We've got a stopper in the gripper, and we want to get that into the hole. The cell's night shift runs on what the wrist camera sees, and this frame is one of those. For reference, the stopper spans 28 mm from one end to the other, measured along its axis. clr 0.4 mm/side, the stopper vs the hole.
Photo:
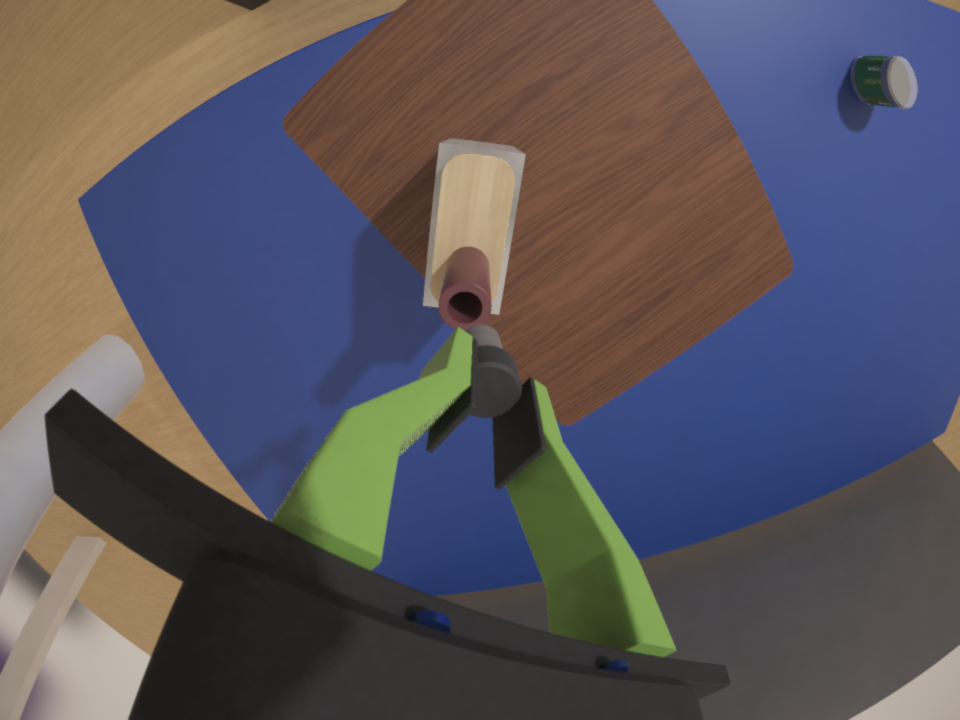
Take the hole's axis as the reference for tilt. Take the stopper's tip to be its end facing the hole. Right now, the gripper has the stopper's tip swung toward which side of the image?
Left
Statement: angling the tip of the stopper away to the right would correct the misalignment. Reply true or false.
true
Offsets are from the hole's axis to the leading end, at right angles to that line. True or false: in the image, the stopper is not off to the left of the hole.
True
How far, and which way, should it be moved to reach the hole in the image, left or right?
6.1 mm left
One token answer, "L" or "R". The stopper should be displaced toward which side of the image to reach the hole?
L
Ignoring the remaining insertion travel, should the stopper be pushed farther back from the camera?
Yes.
